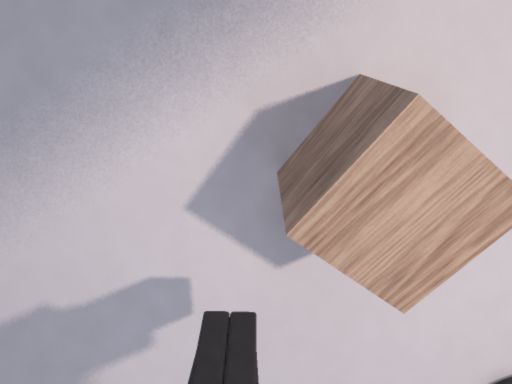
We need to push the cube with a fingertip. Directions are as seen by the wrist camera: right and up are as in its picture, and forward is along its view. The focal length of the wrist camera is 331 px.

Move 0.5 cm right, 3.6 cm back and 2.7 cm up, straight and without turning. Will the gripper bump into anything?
No.

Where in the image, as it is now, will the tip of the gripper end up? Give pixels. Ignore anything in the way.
(236, 290)

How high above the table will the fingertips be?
6.1 cm

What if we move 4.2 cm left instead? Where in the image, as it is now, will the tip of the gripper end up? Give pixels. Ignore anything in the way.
(124, 333)
